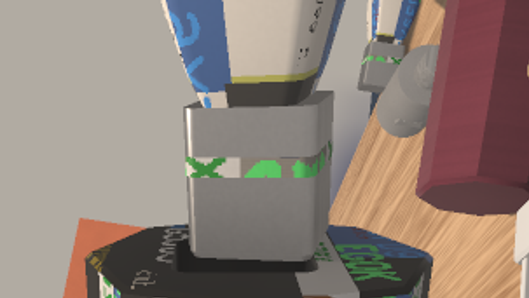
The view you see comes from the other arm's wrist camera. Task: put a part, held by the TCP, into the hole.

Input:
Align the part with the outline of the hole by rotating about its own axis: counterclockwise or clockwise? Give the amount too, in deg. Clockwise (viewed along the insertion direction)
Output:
Counterclockwise, 15.4°
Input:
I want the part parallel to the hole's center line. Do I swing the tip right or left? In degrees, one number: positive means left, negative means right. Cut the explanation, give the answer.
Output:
+2.3
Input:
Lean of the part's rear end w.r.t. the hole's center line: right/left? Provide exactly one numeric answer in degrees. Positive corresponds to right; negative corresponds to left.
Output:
-2.3
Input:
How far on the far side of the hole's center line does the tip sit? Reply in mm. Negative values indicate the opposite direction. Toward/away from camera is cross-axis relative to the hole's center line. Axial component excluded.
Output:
+4
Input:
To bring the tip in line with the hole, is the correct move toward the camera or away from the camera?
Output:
Toward
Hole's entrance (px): [242, 254]
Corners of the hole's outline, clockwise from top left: [176, 238], [306, 238], [321, 273], [169, 272]
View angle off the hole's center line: 76.2°
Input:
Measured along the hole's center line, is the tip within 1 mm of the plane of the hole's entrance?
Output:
Yes
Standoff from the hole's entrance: 1 mm
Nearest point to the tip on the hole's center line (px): [243, 249]
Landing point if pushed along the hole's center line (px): [261, 248]
